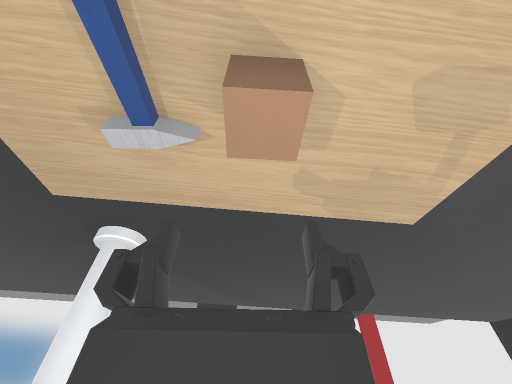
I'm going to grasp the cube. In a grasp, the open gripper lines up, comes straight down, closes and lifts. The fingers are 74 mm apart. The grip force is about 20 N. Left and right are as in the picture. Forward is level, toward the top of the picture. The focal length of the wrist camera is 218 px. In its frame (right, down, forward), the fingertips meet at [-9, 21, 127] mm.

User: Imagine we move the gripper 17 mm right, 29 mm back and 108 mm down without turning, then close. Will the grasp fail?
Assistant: Yes

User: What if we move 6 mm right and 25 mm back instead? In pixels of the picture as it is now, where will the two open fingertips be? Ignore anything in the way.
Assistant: [196, 247] and [307, 249]

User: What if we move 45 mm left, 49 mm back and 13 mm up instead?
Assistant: [128, 278] and [231, 280]
